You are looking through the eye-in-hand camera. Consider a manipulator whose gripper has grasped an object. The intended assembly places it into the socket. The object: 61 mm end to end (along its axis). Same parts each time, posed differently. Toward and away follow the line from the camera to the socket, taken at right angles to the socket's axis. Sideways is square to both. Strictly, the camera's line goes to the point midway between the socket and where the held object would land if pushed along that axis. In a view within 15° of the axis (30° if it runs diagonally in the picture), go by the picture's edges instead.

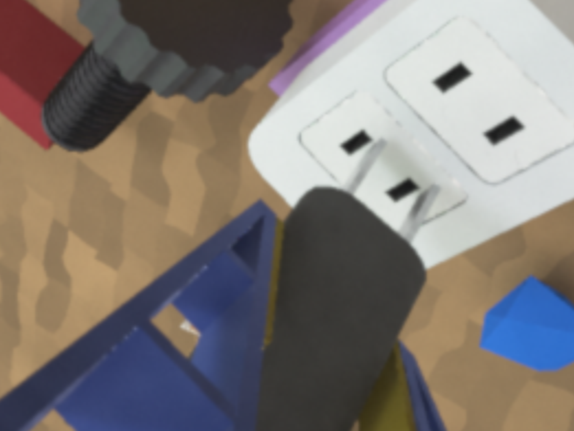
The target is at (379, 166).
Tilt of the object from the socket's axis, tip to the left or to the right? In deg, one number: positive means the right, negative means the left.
2.1

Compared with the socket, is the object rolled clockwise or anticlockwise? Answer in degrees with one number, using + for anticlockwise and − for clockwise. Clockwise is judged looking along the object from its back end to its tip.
8.2

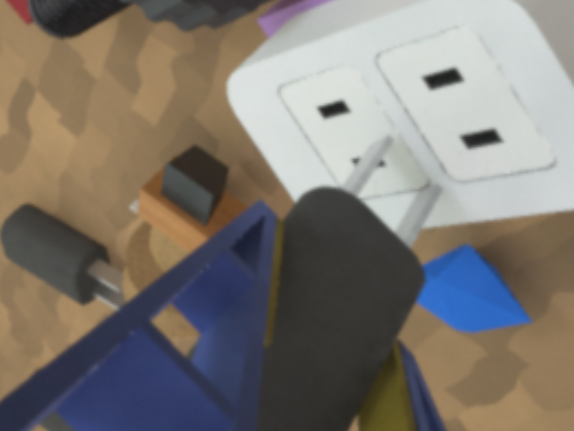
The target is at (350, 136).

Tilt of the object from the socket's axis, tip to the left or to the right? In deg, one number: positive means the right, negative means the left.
-2.4

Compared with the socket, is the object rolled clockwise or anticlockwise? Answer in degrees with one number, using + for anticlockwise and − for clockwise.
13.1

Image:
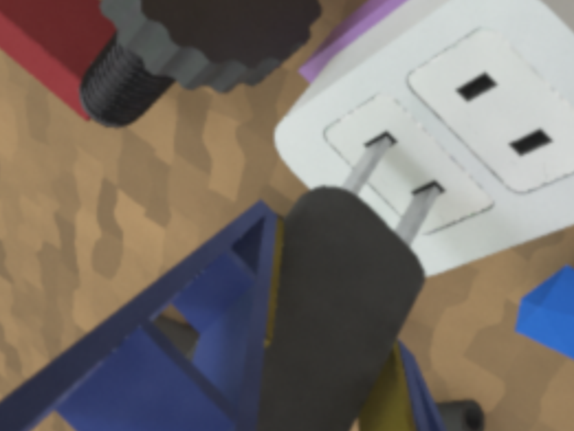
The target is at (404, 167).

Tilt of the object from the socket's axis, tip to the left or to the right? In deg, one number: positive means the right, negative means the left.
0.0

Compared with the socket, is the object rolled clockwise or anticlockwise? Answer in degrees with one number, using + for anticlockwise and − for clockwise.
0.0

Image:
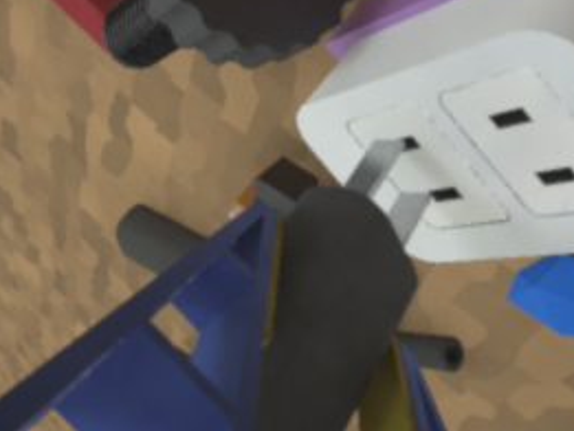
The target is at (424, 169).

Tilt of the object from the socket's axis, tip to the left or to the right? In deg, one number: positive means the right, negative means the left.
-2.3

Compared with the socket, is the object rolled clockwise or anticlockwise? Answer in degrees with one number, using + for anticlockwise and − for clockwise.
-17.6

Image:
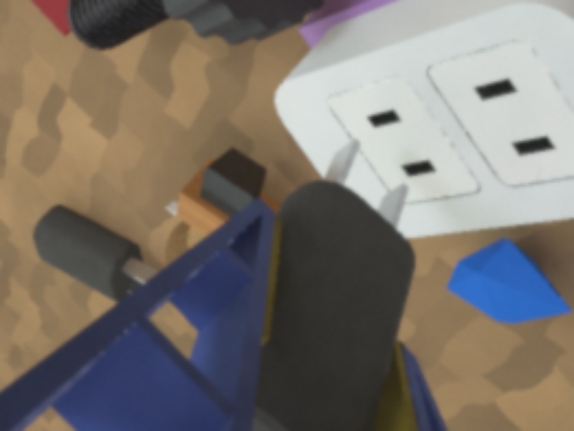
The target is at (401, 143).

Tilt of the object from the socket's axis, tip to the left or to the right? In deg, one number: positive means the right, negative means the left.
-9.0

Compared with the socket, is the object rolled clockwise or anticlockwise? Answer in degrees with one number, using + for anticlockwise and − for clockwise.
12.7

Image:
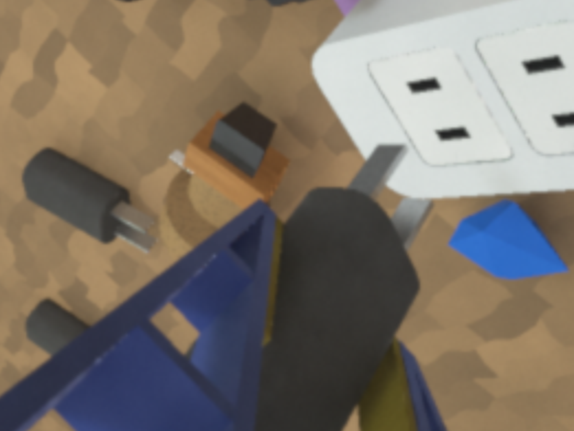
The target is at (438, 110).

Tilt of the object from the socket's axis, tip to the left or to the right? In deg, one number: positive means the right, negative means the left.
1.9

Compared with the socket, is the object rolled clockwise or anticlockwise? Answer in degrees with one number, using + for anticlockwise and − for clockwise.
-6.1

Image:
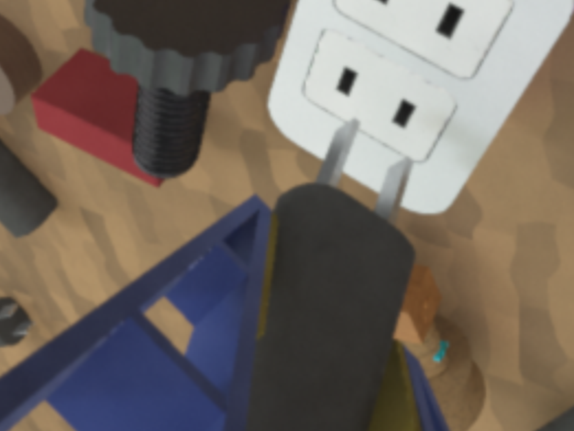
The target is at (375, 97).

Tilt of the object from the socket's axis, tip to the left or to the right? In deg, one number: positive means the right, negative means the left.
-8.8

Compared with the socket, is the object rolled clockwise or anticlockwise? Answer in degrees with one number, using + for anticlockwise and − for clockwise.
-21.3

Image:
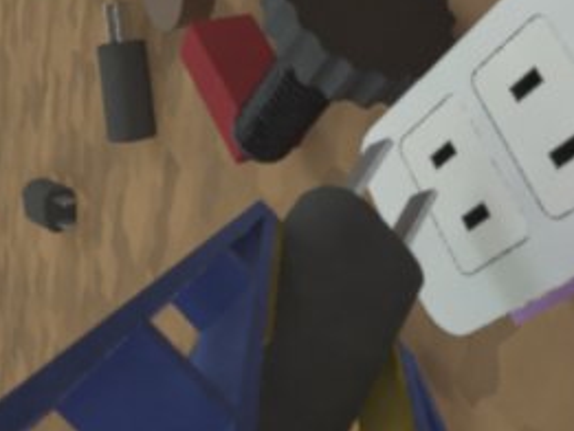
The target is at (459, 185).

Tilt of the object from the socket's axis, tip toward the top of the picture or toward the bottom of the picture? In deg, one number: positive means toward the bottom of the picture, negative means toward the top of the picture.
-30.8

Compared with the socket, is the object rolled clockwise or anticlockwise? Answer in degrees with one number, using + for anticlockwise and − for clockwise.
-14.6
